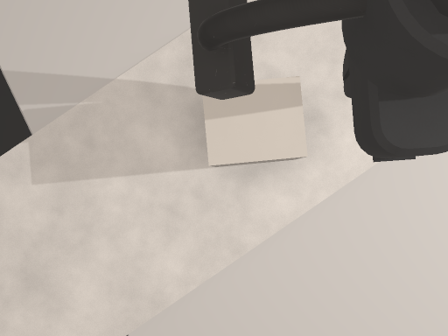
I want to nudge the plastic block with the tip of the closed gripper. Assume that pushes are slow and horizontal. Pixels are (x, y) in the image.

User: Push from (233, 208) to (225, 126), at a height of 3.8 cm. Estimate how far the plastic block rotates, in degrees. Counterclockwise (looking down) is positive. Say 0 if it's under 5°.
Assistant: -41
